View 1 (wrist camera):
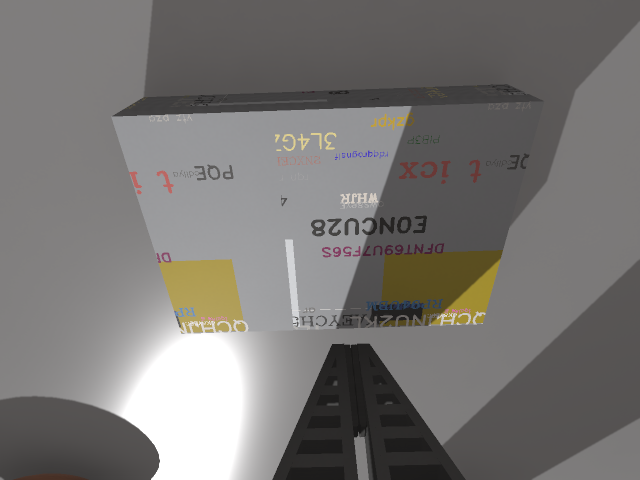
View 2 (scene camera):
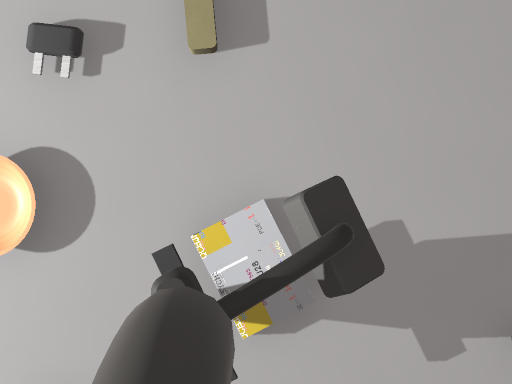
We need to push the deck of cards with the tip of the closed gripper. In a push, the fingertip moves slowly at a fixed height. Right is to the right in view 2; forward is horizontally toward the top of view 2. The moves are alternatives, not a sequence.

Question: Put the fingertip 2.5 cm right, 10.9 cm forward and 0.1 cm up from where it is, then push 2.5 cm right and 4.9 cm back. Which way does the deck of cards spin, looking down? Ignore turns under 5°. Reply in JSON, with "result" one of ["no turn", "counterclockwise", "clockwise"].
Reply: {"result": "clockwise"}

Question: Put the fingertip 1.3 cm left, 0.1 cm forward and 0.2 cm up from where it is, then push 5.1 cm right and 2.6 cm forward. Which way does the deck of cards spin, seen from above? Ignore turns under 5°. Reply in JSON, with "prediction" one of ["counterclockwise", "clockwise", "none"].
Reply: {"prediction": "none"}

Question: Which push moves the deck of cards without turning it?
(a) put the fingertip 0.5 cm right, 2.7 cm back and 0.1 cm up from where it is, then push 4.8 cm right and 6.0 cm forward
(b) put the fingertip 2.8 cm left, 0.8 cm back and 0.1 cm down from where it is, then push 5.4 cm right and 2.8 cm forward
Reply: (b)

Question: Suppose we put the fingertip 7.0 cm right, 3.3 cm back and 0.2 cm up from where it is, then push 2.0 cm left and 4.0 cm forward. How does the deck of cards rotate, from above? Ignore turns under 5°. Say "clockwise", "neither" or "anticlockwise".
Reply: neither

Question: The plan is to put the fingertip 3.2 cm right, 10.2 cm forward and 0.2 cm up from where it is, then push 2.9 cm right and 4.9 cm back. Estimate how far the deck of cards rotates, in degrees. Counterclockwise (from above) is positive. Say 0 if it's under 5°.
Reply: -24

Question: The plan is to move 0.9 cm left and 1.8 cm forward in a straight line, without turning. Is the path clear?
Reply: Yes
